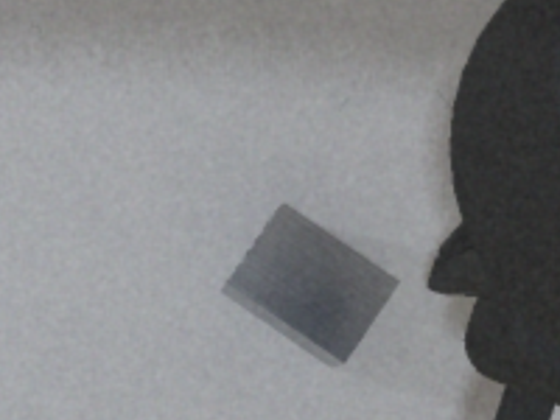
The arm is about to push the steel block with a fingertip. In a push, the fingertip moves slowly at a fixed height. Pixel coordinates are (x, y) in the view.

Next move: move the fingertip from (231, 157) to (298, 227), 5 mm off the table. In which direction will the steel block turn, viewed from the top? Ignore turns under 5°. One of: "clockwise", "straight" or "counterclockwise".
clockwise
